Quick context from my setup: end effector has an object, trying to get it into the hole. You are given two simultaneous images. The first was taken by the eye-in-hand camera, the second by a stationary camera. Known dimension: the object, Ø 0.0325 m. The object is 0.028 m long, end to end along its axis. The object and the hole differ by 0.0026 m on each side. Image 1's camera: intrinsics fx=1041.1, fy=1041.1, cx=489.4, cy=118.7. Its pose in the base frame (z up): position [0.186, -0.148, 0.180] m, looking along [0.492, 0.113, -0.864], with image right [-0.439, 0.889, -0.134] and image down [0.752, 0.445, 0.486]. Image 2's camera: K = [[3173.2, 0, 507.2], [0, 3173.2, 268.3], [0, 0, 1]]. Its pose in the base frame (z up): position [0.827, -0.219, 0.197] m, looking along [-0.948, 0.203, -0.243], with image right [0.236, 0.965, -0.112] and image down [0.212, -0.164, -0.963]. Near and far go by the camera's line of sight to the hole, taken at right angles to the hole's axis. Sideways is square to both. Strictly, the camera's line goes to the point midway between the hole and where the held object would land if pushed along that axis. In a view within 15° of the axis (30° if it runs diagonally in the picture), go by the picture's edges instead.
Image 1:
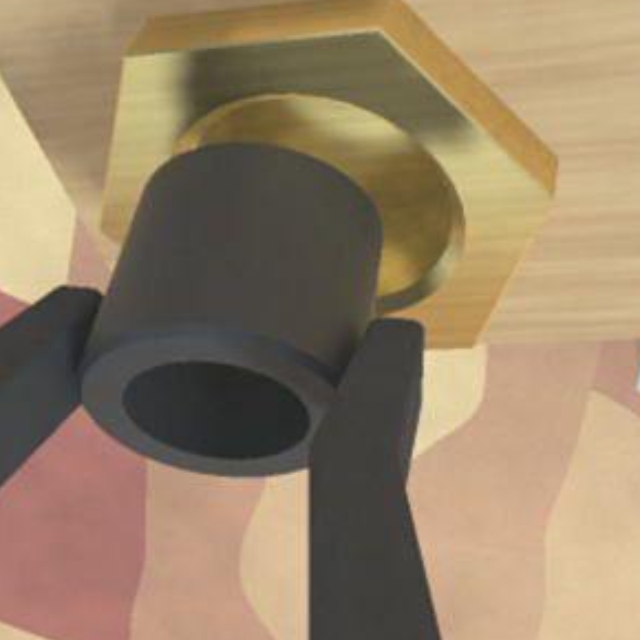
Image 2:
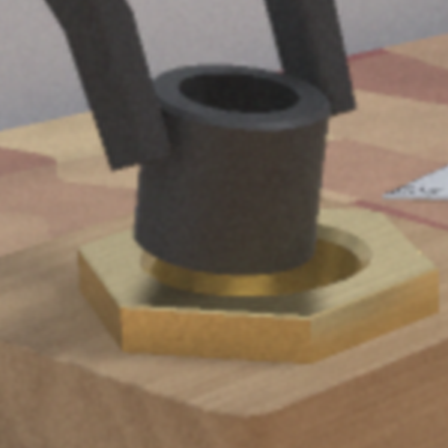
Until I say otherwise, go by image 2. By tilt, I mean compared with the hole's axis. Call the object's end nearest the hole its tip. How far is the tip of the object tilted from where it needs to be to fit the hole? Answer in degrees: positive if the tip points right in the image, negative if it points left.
-7°
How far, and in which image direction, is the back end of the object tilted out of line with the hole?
7° to the right
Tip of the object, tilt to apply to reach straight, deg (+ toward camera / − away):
2°
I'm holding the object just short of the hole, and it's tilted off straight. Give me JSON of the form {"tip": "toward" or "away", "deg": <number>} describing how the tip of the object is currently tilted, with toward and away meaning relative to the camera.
{"tip": "away", "deg": 2}
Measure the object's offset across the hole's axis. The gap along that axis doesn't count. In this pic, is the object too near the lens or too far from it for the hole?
Too near
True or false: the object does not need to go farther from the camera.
False
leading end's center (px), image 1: (263, 227)
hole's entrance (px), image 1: (315, 216)
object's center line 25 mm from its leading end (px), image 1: (223, 390)
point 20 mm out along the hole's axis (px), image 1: (276, 327)
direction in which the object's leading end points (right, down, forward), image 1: [0.03, -0.69, 0.72]
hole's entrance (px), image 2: (256, 256)
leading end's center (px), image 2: (224, 240)
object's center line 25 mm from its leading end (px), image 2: (237, 108)
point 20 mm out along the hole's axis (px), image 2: (253, 149)
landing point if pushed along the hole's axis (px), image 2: (224, 262)
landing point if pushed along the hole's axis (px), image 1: (271, 207)
